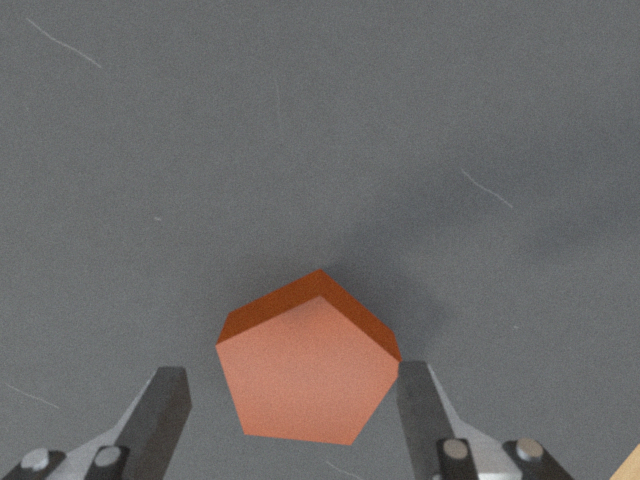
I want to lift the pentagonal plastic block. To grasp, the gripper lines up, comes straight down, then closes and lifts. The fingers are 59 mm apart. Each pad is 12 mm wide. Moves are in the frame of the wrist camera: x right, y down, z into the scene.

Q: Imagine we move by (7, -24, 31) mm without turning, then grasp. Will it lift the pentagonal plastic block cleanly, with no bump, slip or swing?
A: No

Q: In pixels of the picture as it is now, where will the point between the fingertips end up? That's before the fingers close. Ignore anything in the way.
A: (317, 287)

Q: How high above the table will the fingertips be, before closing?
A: 13 mm
